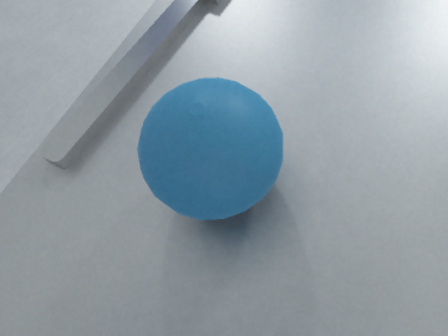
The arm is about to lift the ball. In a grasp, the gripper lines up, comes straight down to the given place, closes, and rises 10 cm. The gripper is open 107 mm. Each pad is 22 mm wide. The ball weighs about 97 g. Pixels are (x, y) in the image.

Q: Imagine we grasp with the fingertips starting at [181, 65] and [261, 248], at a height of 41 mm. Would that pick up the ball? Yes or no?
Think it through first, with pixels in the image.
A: Way in: clear.
The fingers overlap it by 27 mm from their tips.
Width at the pads: 65 mm
Once gripped, the pads press on it about 10° from head-on.
Weight: about 97 g
Center of mass: [213, 148], 2 mm horizontally from the middle of where it's gripped
The pads can hold that.
Answer: Yes
